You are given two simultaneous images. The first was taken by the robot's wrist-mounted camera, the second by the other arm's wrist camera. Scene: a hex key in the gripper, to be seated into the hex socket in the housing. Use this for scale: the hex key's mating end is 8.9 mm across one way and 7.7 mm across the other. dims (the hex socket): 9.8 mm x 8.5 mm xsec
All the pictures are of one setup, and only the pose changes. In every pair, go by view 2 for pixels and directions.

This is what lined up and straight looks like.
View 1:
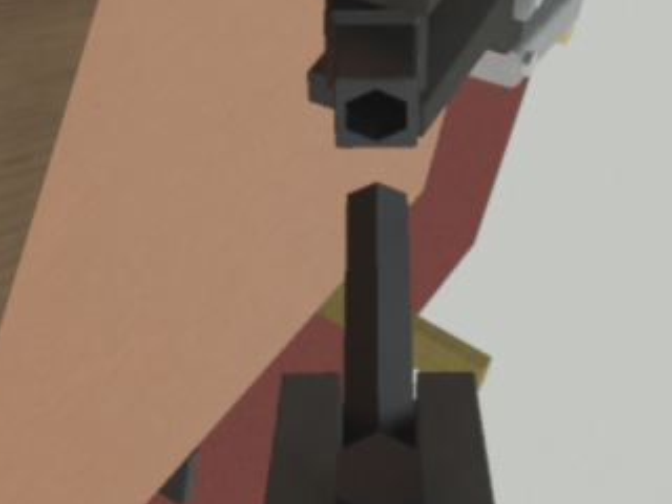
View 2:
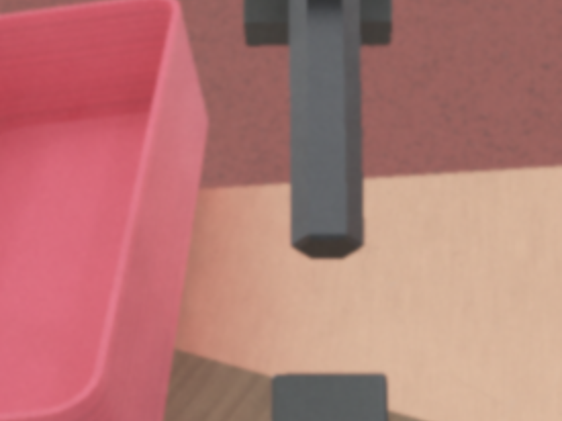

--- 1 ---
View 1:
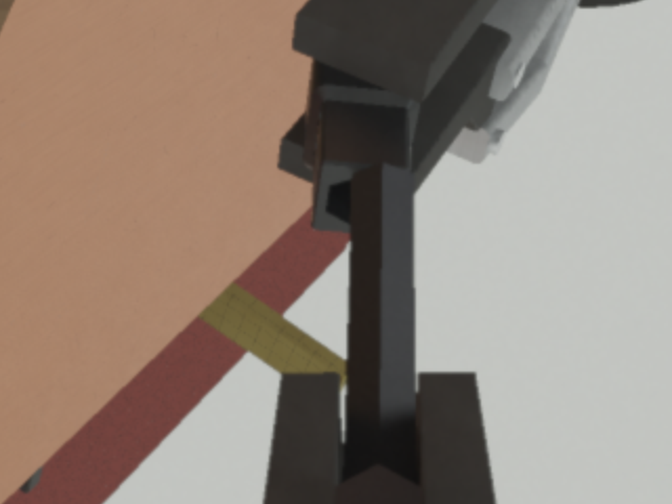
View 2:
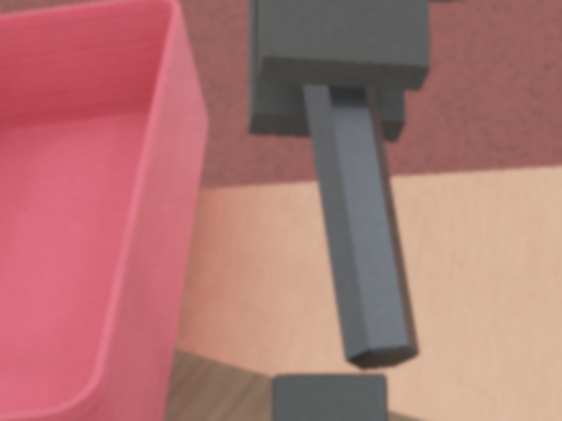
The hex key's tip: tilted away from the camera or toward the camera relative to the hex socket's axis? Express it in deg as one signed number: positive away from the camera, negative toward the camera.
0
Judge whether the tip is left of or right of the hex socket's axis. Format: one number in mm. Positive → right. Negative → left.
6.2
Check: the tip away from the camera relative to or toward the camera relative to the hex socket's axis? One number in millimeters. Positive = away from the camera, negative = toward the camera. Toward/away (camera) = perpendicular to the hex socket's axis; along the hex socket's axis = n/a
-1.9
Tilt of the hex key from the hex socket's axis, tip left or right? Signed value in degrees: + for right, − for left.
7

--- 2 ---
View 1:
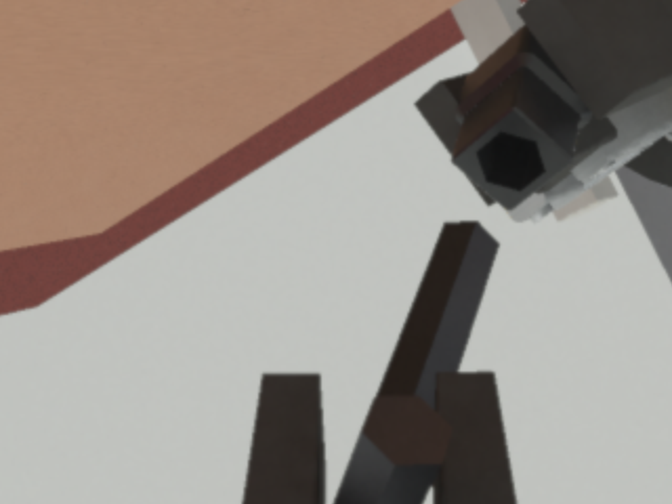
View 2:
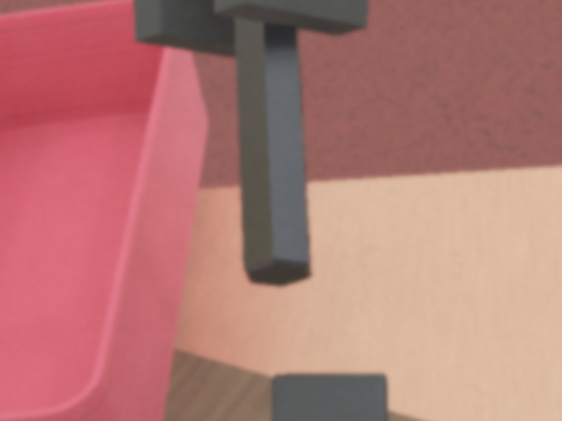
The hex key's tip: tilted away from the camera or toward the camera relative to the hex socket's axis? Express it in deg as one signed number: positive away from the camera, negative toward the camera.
-2
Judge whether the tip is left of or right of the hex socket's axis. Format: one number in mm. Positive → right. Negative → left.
-5.9
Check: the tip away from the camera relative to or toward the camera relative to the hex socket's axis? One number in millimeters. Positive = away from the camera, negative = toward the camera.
-0.3
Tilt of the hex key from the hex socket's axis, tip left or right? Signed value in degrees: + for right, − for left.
2

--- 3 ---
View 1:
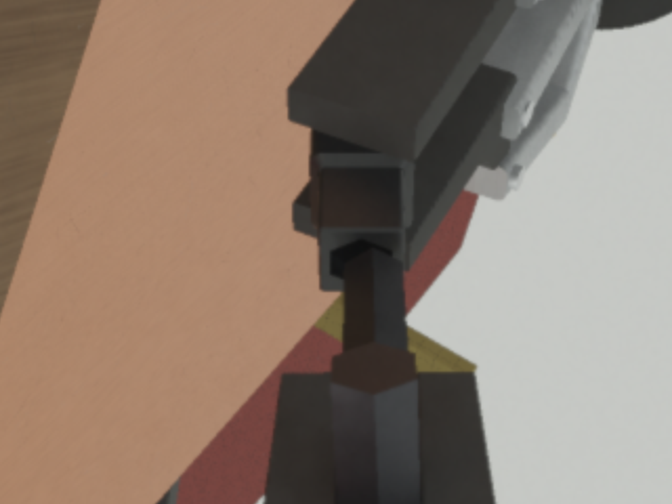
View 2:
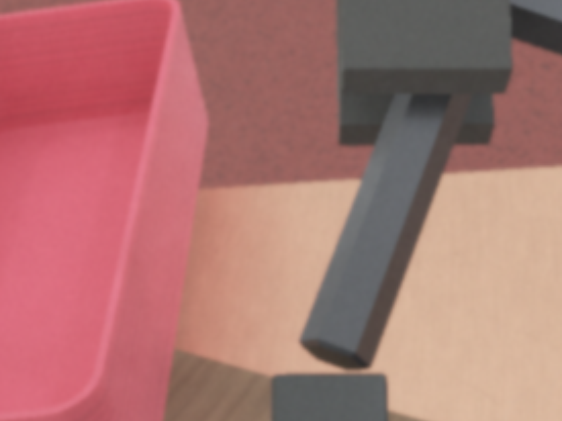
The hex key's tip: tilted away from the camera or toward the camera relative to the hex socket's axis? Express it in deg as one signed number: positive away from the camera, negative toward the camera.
0
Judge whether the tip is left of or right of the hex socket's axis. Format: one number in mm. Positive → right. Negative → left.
0.5
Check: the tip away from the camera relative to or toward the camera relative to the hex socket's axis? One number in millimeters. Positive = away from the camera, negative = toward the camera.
-1.7
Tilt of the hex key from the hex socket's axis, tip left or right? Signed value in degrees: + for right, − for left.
-21

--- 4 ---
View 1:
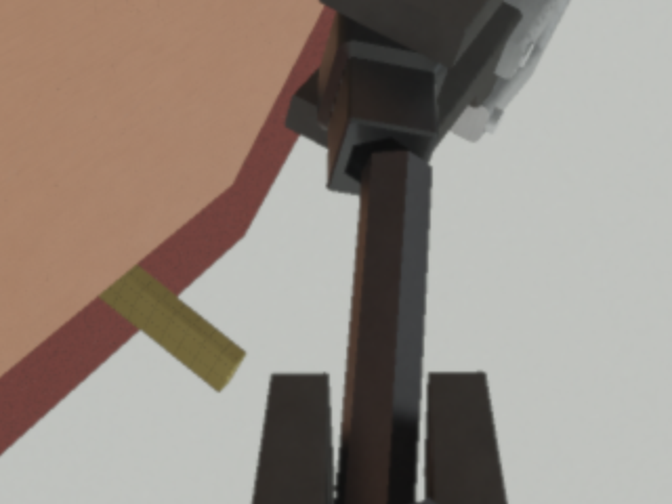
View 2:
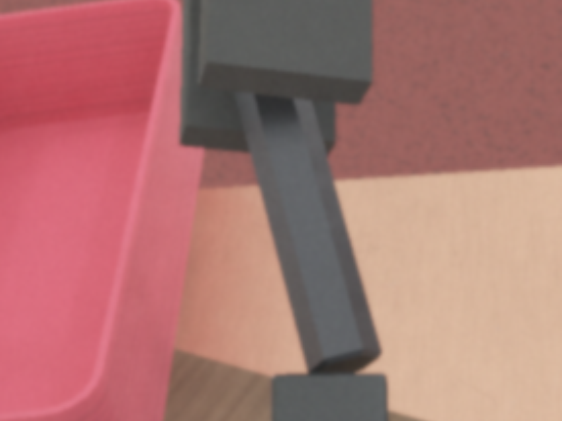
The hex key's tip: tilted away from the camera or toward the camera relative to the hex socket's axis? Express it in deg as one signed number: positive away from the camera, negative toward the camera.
0
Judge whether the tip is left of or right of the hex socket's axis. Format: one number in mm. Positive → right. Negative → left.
2.0
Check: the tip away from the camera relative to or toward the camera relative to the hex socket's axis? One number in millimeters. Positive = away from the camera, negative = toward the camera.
-1.5
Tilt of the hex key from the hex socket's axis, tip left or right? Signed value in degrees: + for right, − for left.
14

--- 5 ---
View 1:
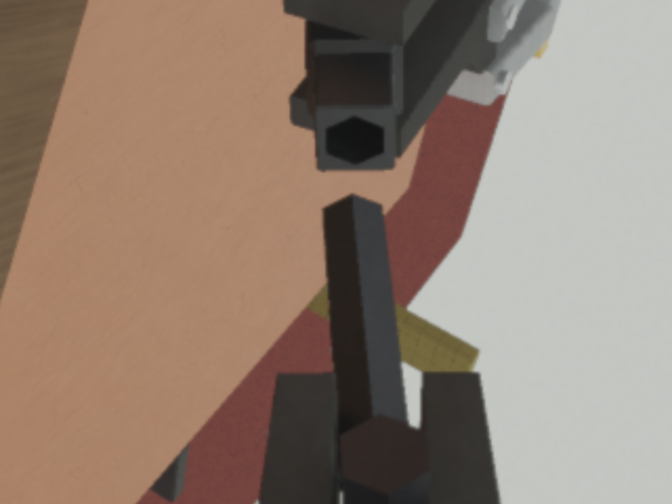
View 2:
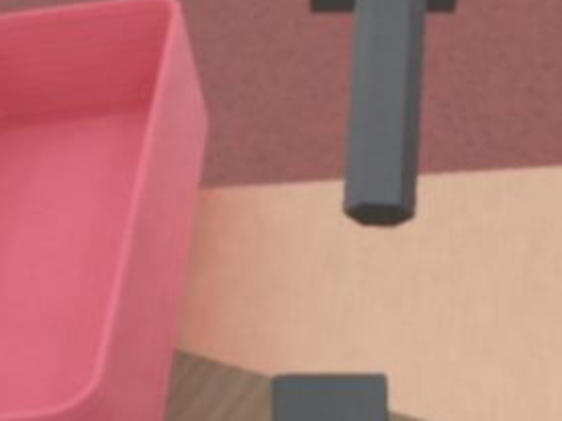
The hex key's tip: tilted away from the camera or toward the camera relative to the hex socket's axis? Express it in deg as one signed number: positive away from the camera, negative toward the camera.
3
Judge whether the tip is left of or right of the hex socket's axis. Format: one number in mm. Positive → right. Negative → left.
6.2
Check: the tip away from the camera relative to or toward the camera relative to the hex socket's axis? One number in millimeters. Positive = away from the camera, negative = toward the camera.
0.6
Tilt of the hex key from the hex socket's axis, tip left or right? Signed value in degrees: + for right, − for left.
-4
